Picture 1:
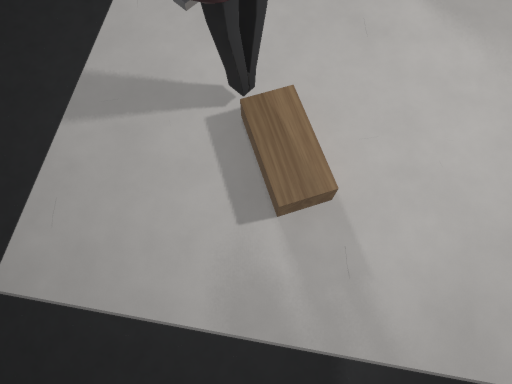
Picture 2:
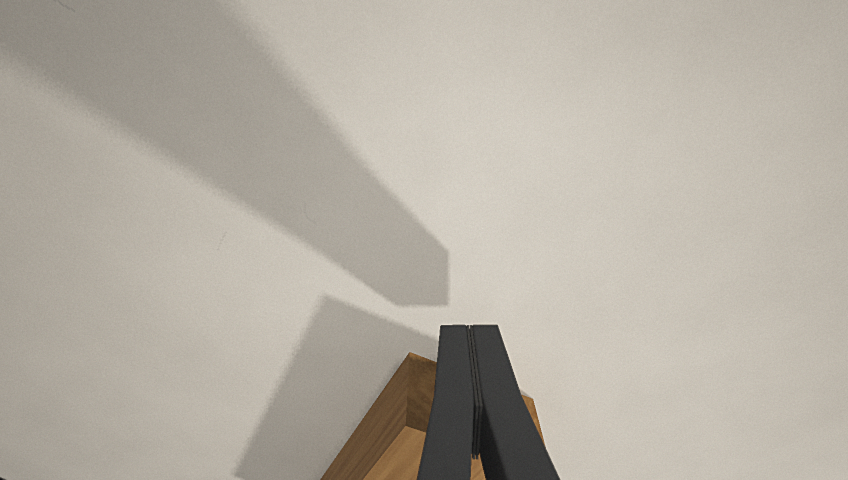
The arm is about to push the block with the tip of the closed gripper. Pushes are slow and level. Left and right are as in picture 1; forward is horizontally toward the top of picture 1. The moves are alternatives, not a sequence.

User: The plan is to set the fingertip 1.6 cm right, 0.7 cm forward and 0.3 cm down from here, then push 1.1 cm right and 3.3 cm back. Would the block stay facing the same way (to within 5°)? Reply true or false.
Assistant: true

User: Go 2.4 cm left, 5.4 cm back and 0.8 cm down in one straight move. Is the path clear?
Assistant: No
